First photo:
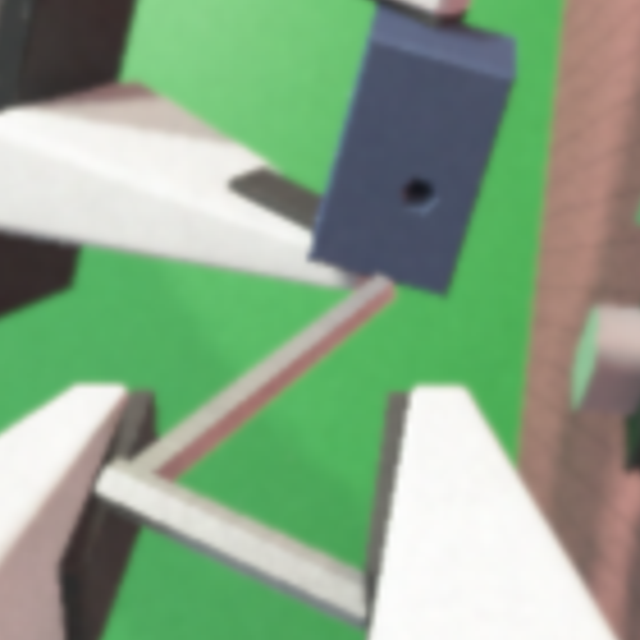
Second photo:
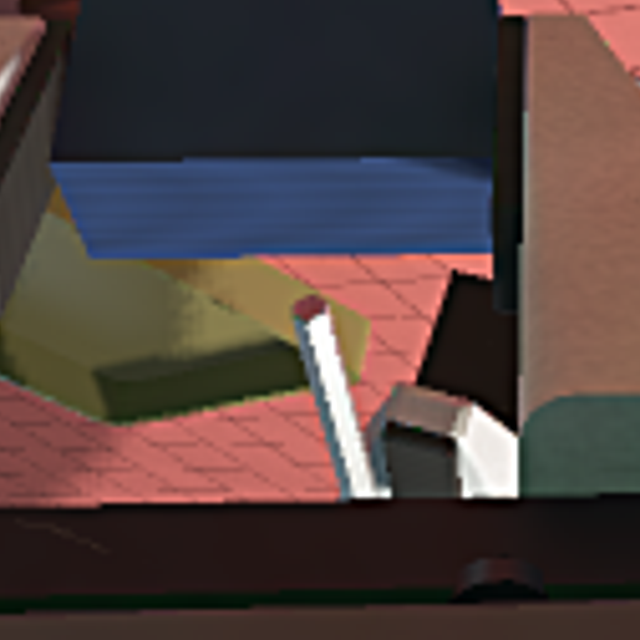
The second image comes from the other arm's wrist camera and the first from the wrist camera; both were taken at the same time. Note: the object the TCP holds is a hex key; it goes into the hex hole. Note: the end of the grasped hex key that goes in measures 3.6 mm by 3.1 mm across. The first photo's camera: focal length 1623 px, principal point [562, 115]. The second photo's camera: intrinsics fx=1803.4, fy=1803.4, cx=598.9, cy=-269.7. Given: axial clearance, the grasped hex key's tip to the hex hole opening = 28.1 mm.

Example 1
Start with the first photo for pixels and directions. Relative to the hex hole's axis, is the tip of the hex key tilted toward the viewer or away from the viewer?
away
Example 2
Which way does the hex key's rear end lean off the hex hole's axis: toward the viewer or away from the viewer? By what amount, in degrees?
toward, 9°
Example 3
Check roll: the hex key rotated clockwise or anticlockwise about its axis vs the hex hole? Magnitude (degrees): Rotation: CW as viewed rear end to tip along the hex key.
Unclear from this view: somewhere between 19° clockwise and 10° anticlockwise. A closer look or another angle would help.
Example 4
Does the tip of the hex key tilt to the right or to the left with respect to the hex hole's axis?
right
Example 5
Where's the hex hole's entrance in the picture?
[418, 195]
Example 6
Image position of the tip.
[381, 290]
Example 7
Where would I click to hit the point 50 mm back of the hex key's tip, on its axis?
[176, 453]
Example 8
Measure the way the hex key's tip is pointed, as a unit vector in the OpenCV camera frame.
[0.22, -0.15, 0.96]
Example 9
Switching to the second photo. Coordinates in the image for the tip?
[309, 307]
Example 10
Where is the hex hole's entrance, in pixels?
[276, 128]
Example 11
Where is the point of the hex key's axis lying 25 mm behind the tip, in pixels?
[355, 478]
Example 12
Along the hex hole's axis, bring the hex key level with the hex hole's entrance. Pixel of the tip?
[273, 159]
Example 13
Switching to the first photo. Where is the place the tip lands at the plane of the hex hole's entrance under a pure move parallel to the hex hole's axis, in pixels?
[397, 188]
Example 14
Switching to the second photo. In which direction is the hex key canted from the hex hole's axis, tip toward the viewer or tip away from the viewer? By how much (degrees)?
away, 18°
